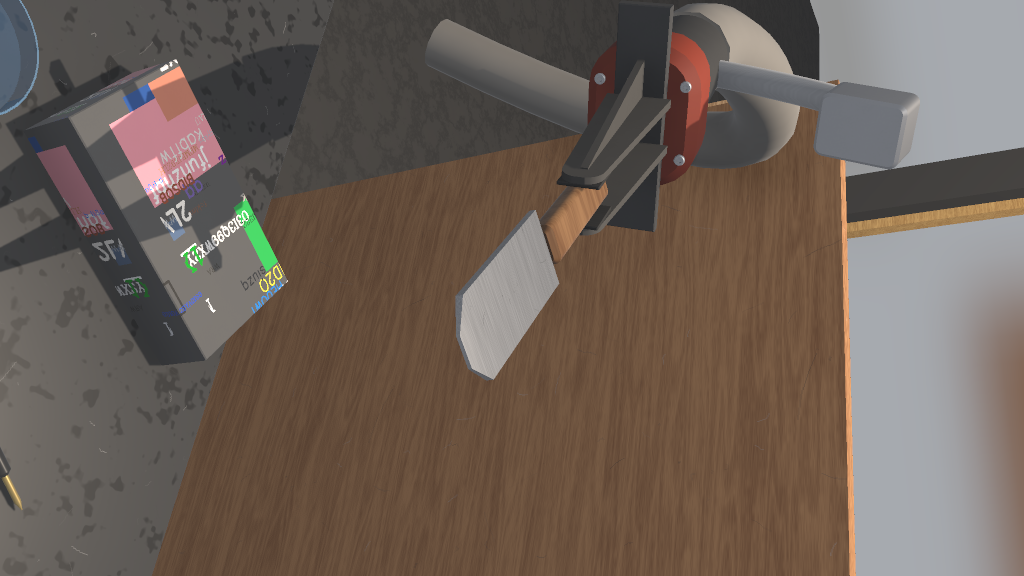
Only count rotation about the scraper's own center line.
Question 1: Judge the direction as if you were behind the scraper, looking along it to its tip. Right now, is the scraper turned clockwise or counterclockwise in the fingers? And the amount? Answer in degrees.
clockwise, 19 deg
